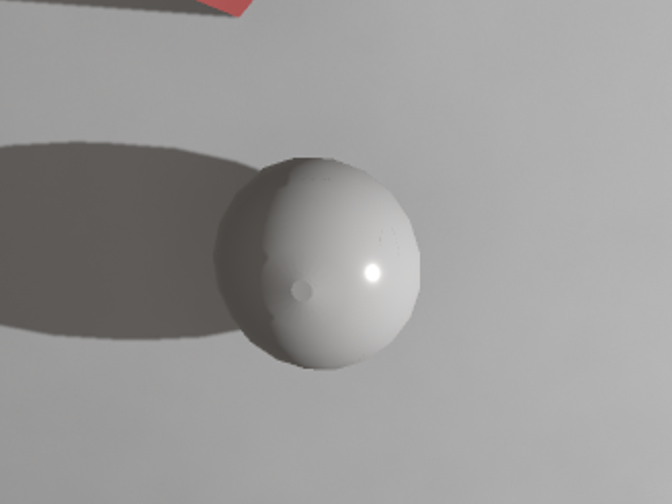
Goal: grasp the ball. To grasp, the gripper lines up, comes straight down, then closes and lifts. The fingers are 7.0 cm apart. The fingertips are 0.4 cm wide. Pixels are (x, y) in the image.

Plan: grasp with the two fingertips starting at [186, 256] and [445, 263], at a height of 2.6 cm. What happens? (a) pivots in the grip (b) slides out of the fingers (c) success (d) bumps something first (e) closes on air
c
